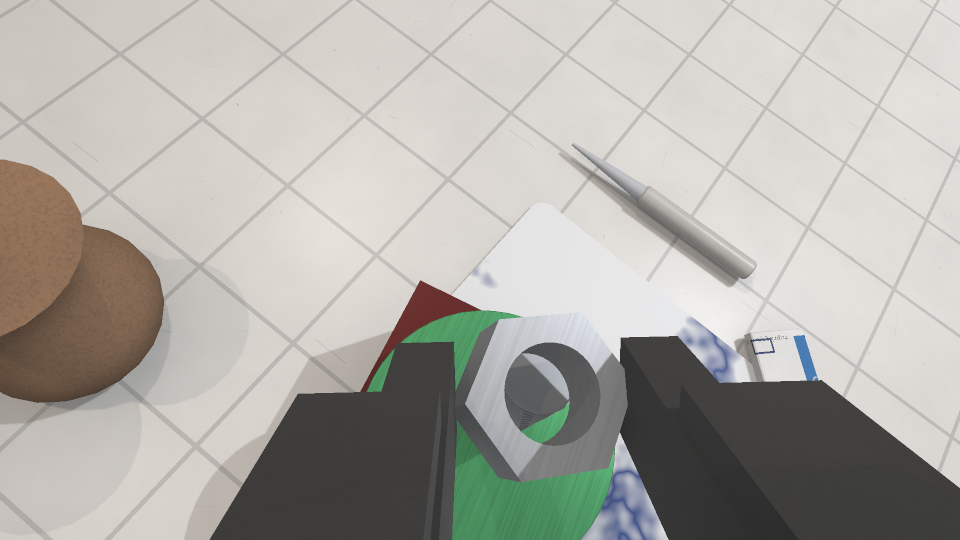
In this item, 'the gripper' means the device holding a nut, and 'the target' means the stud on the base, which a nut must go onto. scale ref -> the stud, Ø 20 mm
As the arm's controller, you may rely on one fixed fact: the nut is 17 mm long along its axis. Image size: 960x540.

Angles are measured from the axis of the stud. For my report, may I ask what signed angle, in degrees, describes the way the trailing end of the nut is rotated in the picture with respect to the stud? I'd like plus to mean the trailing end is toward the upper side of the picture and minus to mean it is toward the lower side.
-6°

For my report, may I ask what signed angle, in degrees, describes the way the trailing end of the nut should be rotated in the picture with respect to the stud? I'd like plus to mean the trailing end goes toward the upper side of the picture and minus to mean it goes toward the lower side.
+6°

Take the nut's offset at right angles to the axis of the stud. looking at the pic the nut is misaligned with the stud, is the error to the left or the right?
to the left

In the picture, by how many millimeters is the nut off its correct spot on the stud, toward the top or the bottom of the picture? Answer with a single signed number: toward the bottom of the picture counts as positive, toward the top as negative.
+7.4 mm

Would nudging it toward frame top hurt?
No

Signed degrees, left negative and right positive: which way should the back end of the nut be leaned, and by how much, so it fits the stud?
-5°

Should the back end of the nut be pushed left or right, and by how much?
Left, 5°

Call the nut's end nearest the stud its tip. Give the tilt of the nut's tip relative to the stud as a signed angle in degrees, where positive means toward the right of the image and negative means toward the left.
-5°
